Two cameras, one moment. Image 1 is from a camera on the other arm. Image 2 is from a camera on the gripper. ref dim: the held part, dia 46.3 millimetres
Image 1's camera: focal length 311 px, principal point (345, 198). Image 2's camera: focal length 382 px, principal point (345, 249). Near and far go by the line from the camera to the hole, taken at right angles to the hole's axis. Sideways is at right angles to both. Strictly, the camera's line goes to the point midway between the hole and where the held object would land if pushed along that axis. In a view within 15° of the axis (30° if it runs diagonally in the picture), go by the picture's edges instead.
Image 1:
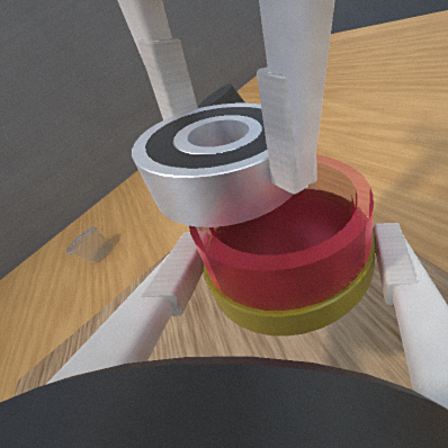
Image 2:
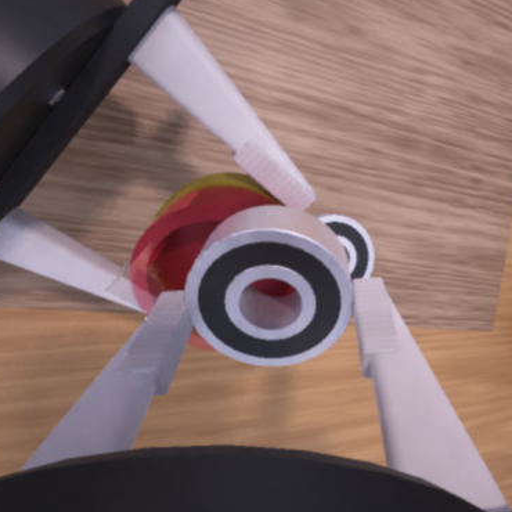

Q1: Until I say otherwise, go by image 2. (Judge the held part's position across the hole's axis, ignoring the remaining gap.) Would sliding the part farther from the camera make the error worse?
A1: No
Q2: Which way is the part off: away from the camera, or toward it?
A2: toward
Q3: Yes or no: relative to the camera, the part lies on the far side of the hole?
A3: No
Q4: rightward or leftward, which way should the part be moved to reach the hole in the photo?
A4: leftward
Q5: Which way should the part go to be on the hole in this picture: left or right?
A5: left
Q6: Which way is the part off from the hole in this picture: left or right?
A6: right
